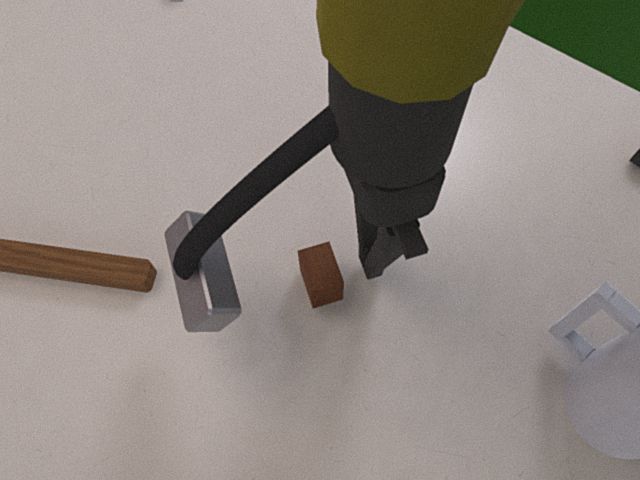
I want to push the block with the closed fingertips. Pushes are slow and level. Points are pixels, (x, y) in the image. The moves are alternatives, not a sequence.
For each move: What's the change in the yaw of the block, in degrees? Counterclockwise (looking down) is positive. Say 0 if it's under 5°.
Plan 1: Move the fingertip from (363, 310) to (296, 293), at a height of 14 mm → -73
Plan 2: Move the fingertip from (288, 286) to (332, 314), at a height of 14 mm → 31
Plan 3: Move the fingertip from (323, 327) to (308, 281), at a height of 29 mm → -30
